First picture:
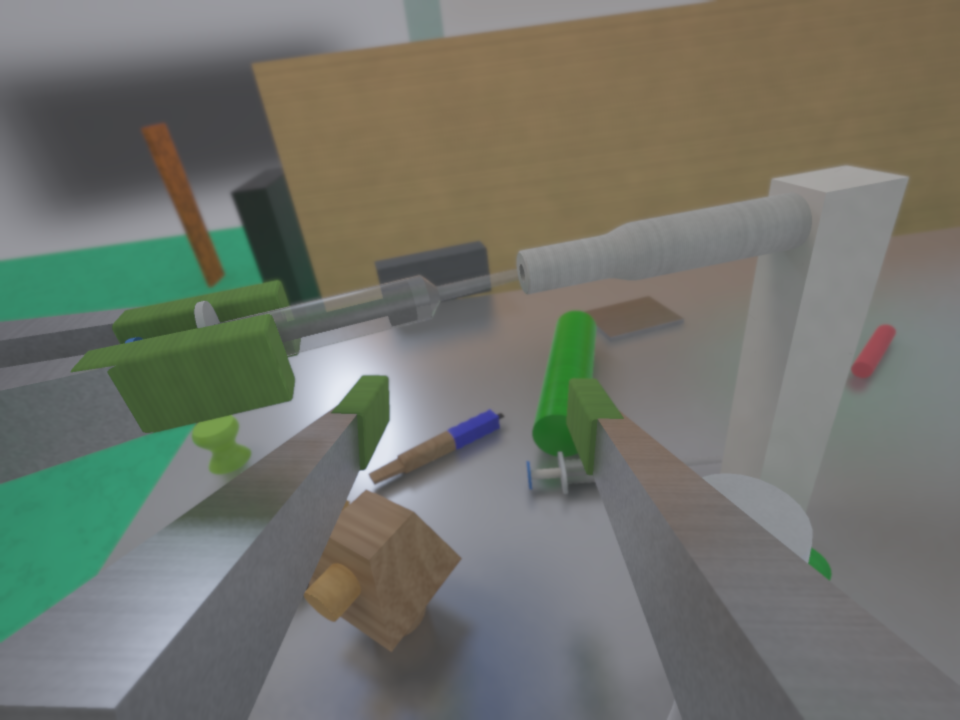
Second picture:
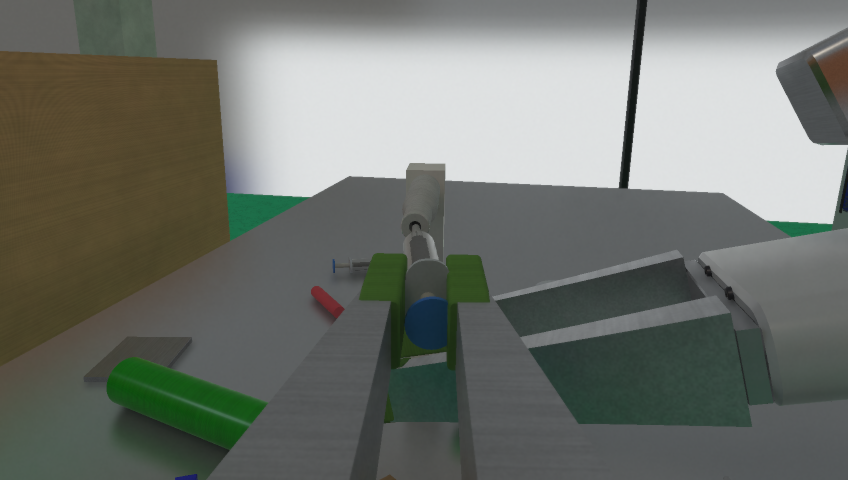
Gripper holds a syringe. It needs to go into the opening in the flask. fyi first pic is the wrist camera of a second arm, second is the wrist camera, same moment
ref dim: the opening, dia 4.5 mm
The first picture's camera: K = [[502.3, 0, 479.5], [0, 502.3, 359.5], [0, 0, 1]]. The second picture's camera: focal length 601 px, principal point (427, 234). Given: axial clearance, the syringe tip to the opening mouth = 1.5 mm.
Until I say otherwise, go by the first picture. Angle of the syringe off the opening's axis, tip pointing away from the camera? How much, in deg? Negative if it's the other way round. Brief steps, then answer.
Tip at (516, 274)
50 mm back along its center line: (309, 326)
If it were straight, that would be at (309, 314)
The difference has a component of 4.0 px toward the camera
At about 0.82 px/mm, that's 4.0 / 0.82 = 4.9 mm
Its rear end leans asin(4.9 / 50) = 6° that way, so its tip points away from the camera
Answer: 6
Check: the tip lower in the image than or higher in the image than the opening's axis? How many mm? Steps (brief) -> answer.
Tip at (516, 274), opening at (522, 273)
Gap along the axis ≈ 1.5 mm
Pushed straight in, it lands at (522, 273)
Its miss has a component of 0.4 px down in the image
Scale that way ≈ 4.14 px/mm
Offset = 0.4 / 4.14 = 0.1 mm
Answer: 0.1 mm lower
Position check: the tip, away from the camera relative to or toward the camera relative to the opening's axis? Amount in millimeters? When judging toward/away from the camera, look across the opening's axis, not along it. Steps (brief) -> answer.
The first picture: tip at (516, 274), opening at (522, 273)
The second picture: tip at (415, 227), opening at (415, 227)
Let g be the gap along the axis, d the offset away from the first picture's camera, and s the offset downward in the first picture
s ≈ 0.1 mm
In the first picture it looks 1.3 mm out along the axis: 0.97 g + 0.24 d = 1.3
In the second picture it looks 0.3 mm across the axis (right is positive): -0.81 d + 0.59 s = 0.3
Solving: g = 1.4 mm, d = -0.3 mm
Answer: 0.3 mm toward
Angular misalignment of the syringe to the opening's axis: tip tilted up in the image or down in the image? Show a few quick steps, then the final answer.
Tip at (516, 274)
50 mm back along its center line: (309, 326)
If it were straight, that would be at (309, 314)
The difference has a component of 10.9 px down in the image
At about 4.45 px/mm, that's 10.9 / 4.45 = 2.4 mm
Its rear end leans asin(2.4 / 50) = 3° that way, so its tip points up in the image
Answer: up
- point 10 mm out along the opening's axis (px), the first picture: (482, 280)
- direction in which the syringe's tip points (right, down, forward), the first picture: [0.94, -0.27, 0.21]
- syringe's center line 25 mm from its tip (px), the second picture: (419, 248)
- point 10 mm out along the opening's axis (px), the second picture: (413, 234)
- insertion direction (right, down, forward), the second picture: [0.05, -0.26, 0.96]
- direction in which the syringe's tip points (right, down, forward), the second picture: [-0.06, -0.27, 0.96]
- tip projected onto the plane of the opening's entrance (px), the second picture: (416, 226)
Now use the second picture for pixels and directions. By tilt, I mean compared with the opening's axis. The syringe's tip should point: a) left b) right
b
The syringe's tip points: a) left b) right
a
